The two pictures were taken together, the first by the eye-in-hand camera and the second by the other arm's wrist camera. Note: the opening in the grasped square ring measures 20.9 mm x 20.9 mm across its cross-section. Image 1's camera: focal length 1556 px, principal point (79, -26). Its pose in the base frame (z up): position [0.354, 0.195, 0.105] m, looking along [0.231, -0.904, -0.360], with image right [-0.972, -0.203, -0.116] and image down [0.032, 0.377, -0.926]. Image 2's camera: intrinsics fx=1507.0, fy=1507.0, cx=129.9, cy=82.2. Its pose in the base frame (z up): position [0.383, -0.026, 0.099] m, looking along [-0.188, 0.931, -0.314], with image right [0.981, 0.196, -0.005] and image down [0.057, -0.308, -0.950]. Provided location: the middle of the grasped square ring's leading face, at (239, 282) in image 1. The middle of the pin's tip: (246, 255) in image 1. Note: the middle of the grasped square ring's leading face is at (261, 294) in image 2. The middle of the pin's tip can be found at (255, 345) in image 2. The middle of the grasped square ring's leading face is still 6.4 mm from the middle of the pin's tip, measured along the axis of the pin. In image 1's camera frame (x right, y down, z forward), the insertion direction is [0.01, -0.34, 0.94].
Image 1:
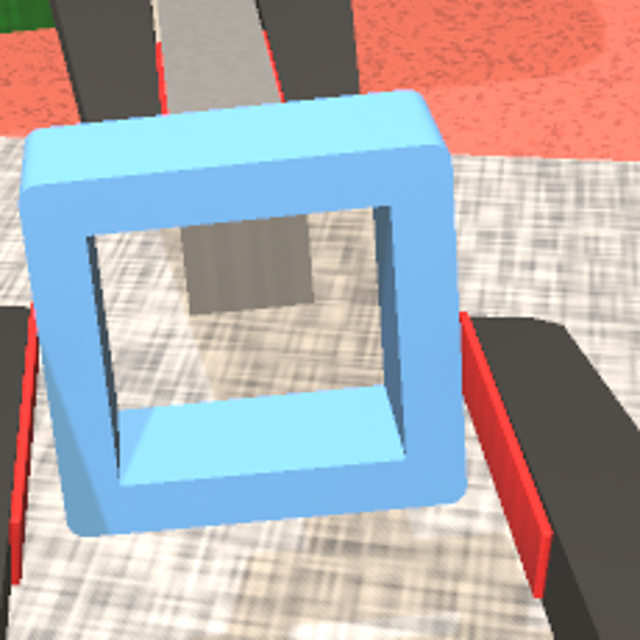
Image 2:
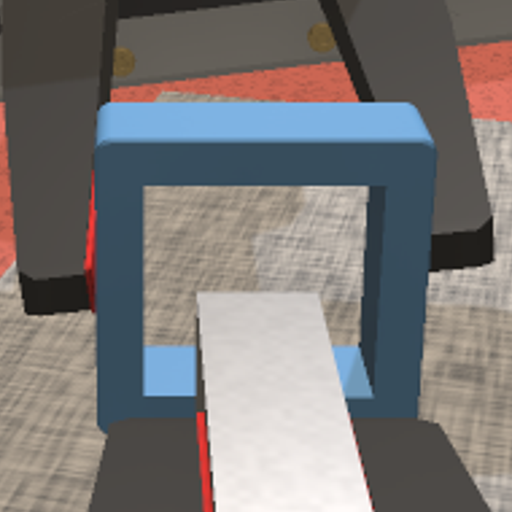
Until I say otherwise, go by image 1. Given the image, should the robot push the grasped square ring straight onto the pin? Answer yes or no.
Yes. It's lined up and straight, so slide it straight on.

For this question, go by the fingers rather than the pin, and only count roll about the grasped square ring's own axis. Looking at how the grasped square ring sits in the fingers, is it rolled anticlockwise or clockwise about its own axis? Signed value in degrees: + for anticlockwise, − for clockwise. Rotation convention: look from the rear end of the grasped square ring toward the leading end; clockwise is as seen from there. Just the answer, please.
8
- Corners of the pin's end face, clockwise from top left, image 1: (177, 205), (305, 192), (314, 303), (189, 315)
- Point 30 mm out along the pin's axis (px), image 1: (290, 501)
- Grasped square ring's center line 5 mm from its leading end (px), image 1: (245, 318)
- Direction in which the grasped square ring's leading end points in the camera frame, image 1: [0.01, -0.34, 0.94]
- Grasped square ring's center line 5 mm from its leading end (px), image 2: (257, 268)
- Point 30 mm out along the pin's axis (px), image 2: (232, 200)
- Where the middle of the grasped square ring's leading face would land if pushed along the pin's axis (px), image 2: (268, 329)
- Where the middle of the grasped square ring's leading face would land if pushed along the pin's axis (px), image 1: (232, 239)
